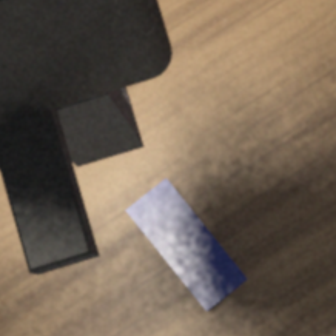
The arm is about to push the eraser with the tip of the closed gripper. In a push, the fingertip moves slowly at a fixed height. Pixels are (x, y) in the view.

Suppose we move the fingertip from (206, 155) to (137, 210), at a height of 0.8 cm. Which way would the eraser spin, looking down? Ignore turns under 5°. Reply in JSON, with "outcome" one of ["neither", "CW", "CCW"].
{"outcome": "CCW"}
